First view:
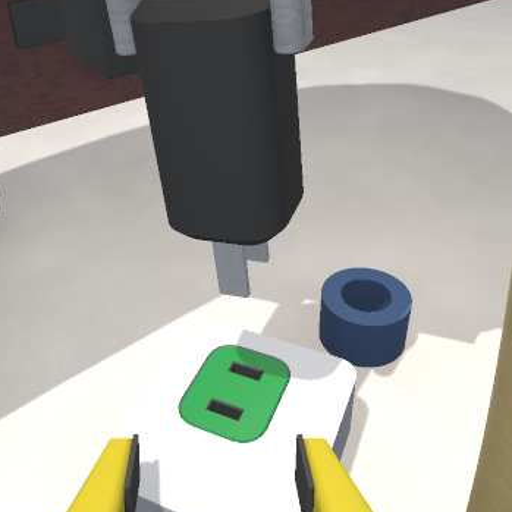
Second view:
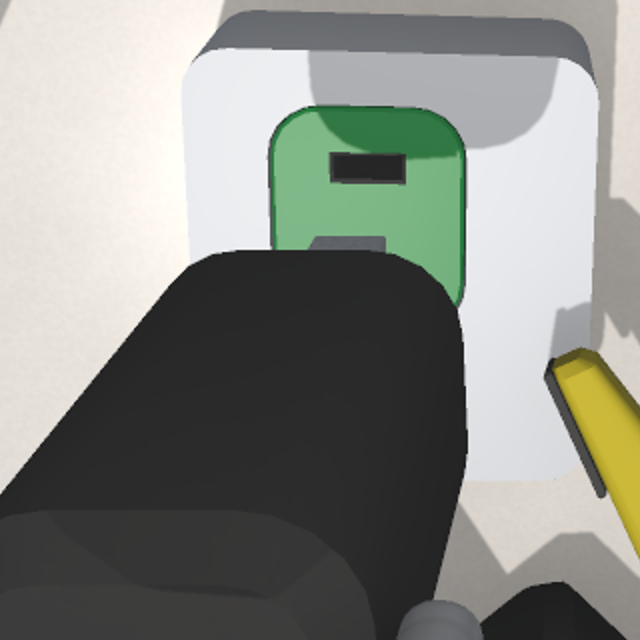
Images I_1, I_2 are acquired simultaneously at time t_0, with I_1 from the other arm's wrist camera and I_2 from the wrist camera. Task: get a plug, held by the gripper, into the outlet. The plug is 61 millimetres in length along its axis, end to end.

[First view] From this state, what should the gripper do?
Tilt the plug's tail end 5 degrees right and 2 degrees closer to the camera, pivoting on its leading end. Turn it 3 degrees clockwise, as seen from its tail end. Shift the plug 3 mm left and 3 mm closer to the camera. Then push it straight in.
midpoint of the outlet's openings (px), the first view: [235, 389]
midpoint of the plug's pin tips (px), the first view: [245, 276]
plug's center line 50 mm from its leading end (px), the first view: [217, 49]
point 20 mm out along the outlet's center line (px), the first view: [233, 327]
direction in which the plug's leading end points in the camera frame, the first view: [0.13, 0.87, 0.48]
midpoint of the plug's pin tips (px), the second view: [356, 306]
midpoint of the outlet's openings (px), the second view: [368, 222]
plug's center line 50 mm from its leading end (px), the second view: [204, 618]
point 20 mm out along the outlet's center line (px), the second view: [352, 290]
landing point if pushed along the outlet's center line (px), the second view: [382, 193]
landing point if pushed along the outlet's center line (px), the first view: [247, 381]
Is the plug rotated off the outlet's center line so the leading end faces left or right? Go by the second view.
right
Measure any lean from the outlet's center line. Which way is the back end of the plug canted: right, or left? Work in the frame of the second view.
It's canted left.
